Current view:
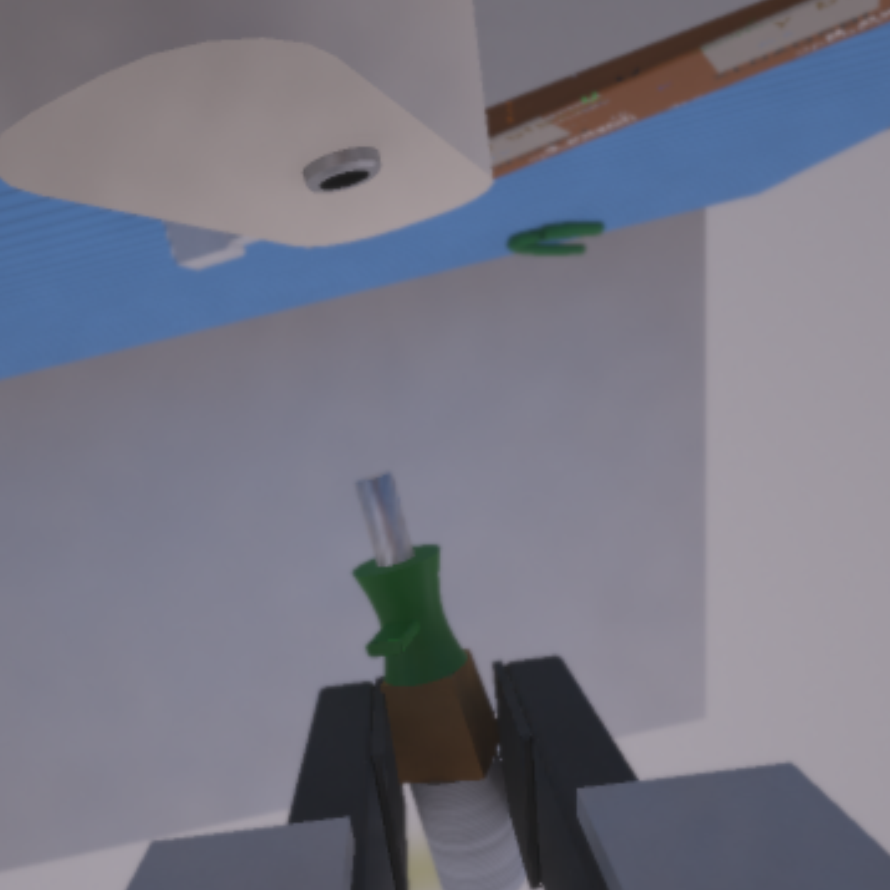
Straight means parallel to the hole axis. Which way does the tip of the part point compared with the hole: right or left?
Left
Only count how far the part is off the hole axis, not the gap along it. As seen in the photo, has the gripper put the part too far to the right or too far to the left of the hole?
It has put it too far to the left.
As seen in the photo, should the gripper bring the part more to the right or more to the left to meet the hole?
It should bring it more to the right.
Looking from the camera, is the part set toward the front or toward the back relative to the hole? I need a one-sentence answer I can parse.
It is set toward the front.
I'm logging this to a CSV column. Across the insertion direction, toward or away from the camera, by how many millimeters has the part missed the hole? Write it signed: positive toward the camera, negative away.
4.8
